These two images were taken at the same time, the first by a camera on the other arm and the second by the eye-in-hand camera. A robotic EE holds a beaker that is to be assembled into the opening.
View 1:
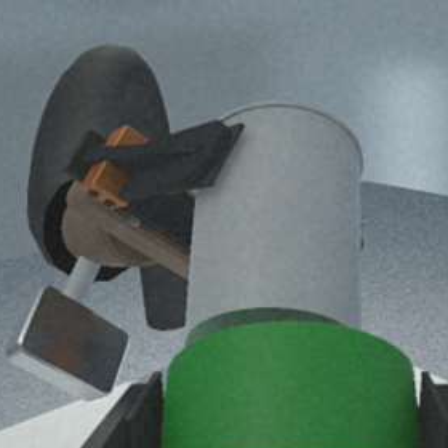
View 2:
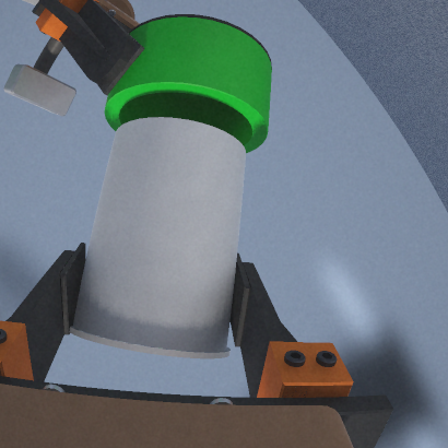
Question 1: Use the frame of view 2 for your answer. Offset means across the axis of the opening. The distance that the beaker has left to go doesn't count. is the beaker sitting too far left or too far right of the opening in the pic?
too far left
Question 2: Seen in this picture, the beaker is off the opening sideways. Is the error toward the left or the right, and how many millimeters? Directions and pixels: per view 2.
Toward the left, 0.8 mm
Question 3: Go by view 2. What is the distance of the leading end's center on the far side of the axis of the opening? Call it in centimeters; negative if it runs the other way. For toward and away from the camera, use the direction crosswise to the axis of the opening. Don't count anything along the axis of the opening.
-0.66
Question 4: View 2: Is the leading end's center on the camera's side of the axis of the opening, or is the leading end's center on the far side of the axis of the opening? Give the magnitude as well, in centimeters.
camera's side, 0.66 cm
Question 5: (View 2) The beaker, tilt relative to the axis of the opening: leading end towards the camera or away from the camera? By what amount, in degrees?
towards, 2°
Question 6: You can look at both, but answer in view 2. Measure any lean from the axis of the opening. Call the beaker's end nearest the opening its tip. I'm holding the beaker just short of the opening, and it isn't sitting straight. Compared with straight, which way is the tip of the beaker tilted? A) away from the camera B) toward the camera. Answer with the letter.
B
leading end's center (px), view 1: [273, 351]
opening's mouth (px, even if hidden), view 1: [290, 383]
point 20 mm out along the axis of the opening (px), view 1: [290, 322]
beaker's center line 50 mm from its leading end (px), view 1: [277, 220]
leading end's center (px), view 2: [180, 146]
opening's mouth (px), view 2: [185, 127]
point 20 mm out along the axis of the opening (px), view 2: [178, 170]
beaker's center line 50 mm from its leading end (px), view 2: [160, 269]
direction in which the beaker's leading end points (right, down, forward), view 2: [0.15, -0.98, 0.09]
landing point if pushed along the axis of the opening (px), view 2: [184, 120]
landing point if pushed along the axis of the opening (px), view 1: [272, 389]
